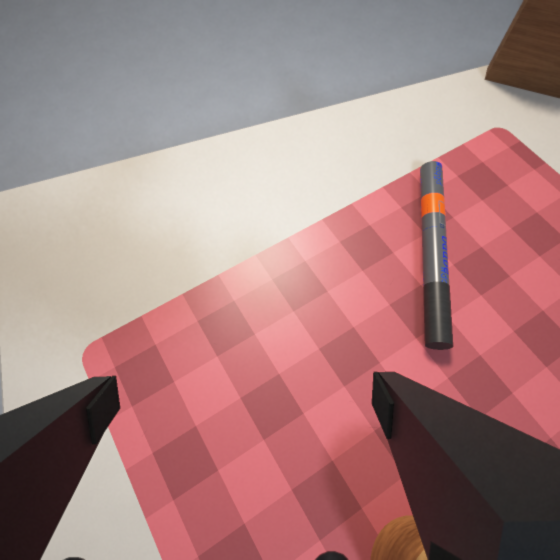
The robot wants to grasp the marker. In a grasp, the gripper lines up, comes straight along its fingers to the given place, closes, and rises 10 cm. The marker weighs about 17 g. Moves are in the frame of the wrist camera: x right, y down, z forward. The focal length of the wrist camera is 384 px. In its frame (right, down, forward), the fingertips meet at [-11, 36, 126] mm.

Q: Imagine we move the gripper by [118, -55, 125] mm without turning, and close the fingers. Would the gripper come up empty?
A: Yes.

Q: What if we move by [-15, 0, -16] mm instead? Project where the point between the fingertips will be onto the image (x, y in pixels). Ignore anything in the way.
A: [188, 405]

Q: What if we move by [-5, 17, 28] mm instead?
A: [240, 412]

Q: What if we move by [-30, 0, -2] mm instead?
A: [153, 391]

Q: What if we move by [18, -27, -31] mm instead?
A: [308, 314]
